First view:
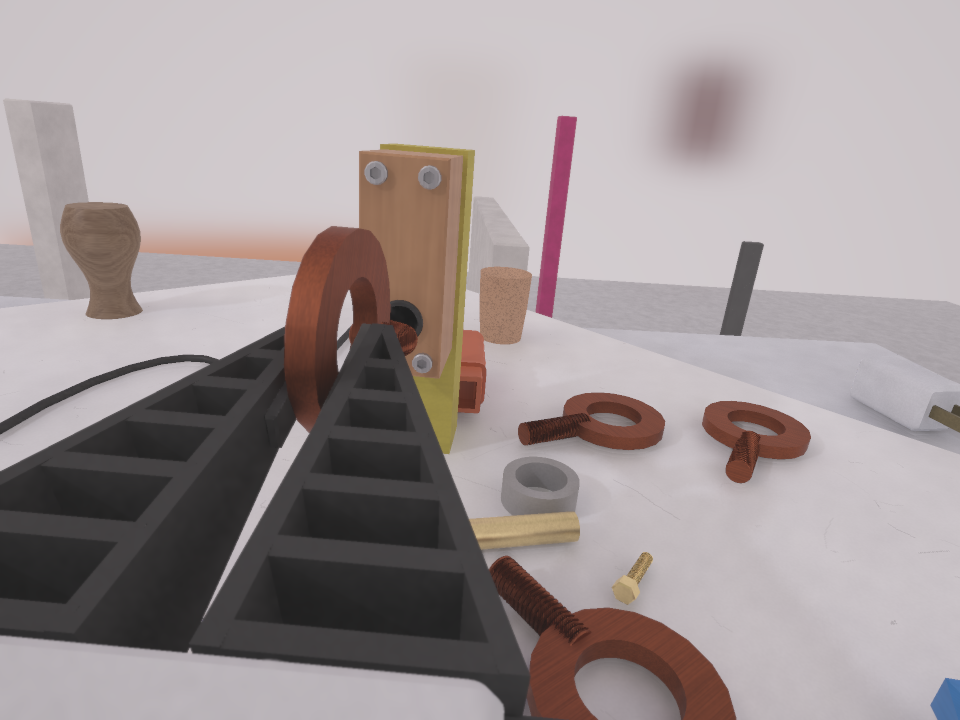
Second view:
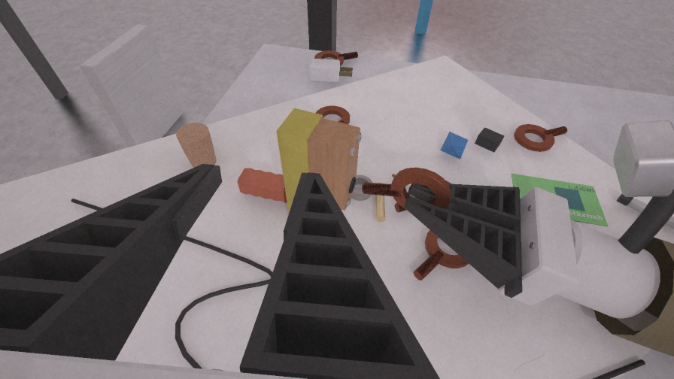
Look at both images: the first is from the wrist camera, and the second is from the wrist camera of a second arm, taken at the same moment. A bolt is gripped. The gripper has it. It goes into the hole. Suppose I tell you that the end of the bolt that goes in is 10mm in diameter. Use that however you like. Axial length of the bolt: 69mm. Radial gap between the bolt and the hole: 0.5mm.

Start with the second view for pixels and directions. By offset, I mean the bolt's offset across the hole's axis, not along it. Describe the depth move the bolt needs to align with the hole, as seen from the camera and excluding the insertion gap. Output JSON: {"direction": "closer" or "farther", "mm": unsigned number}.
{"direction": "closer", "mm": 3.4}

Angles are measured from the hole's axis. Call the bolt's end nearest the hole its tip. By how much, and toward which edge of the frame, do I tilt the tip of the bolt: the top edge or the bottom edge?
10° toward the top edge

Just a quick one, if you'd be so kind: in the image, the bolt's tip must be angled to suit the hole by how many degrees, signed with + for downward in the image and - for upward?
-10°

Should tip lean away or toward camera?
toward
